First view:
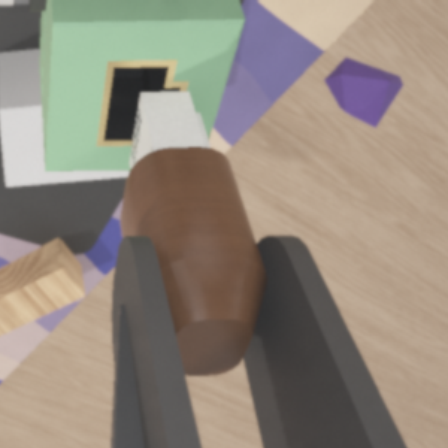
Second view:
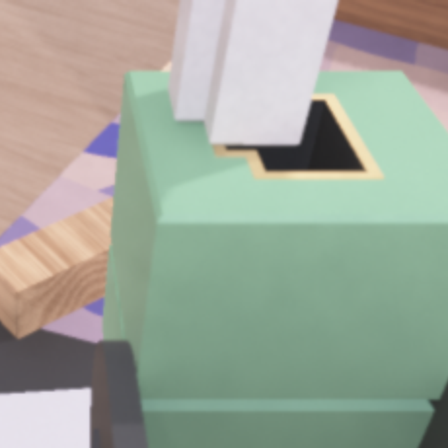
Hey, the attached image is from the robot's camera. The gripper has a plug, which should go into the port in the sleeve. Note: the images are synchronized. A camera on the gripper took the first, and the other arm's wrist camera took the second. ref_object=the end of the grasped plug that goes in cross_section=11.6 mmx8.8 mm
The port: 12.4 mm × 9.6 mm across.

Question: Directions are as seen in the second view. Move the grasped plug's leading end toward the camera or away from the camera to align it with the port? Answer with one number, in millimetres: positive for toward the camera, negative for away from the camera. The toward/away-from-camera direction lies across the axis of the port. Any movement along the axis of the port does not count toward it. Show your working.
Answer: The second view: tip at (241, 106), port at (296, 133)
The first view: tip at (157, 127), port at (134, 105)
Let g be the gap along the axis, d the offset away from the second view's camera, and s the offset to the right in the second view
s ≈ -4.5 mm
In the second view it looks 1.4 mm out along the axis: 0.91 g + 0.41 d + 0.01 s = 1.4
In the first view it looks 2.7 mm across the axis (right is positive): -0.53 d - 0.85 s = 2.7
Solving: g = 0.6 mm, d = 2.1 mm
Answer: +2.1
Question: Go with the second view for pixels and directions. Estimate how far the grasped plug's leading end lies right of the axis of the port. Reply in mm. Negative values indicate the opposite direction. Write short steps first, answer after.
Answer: Tip at (241, 106), port at (296, 133)
Gap along the axis ≈ 0.6 mm
Pushed straight in, it lands at (239, 114)
Its miss has a component of 60.1 px left
Scale that way ≈ 13.21 px/mm
Offset = 60.1 / 13.21 = 4.5 mm
Answer: -4.5
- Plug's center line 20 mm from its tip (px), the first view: (179, 221)
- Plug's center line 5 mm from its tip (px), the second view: (254, 43)
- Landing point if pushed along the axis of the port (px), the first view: (157, 124)
